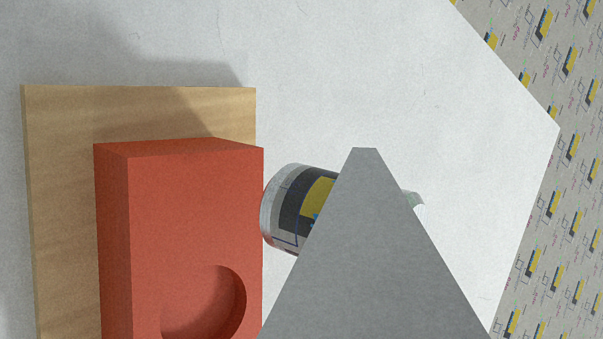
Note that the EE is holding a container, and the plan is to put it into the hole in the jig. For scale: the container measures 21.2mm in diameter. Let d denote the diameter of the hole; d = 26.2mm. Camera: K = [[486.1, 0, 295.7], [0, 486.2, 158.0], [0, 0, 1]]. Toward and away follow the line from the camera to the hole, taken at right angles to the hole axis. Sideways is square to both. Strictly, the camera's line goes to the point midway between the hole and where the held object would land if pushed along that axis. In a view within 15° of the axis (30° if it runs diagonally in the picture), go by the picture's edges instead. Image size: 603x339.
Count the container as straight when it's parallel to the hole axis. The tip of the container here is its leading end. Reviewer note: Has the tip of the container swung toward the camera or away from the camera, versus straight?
The tip has swung 16° toward the camera.

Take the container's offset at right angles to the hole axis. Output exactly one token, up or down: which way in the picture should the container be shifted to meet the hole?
down

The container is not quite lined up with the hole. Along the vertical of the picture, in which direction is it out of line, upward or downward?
Upward

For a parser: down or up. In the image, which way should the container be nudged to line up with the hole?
down
